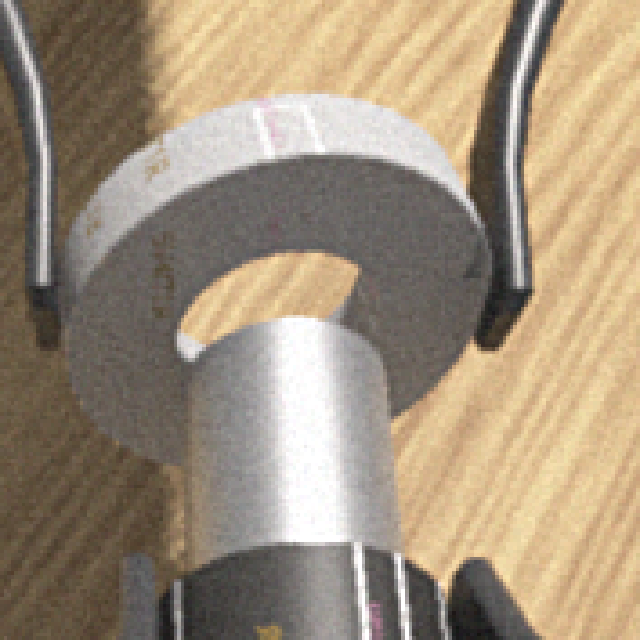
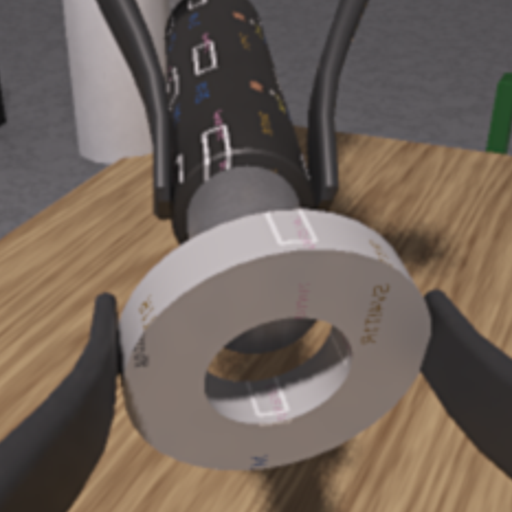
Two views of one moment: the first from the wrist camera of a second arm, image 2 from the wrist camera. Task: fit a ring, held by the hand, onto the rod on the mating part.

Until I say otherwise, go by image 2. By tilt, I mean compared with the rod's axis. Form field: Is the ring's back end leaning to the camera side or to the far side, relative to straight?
The back end leans 6° to the far side.
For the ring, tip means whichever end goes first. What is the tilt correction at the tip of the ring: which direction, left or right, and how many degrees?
Right, 8°
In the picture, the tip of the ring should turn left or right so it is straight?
right
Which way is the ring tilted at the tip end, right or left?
Left
